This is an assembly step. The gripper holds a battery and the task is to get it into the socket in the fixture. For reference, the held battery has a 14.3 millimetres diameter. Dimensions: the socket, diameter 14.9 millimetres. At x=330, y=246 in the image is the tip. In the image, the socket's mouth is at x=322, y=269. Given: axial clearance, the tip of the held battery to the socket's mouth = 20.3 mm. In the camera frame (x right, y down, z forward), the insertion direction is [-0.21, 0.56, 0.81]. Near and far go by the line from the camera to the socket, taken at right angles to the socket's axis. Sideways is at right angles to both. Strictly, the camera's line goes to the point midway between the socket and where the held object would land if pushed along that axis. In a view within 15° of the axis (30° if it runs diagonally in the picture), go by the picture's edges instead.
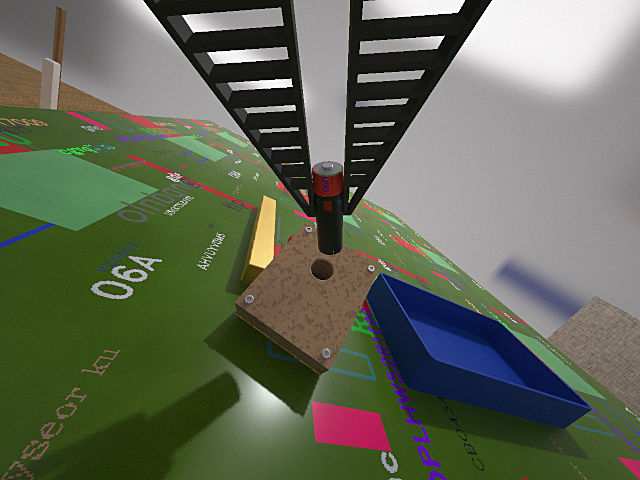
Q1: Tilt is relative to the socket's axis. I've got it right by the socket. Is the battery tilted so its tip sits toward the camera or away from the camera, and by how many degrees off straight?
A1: Tip toward the camera, 5.8°

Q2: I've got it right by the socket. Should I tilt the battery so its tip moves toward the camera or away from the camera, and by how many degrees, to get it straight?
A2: Tip away from the camera, 5.8°

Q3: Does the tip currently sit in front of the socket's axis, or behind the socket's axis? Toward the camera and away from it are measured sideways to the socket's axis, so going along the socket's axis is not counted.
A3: behind

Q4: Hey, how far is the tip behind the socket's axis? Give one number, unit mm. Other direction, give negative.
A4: 4
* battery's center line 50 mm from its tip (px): x=327, y=167
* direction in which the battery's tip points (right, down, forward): [0.05, 0.72, 0.69]
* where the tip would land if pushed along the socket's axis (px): x=322, y=263
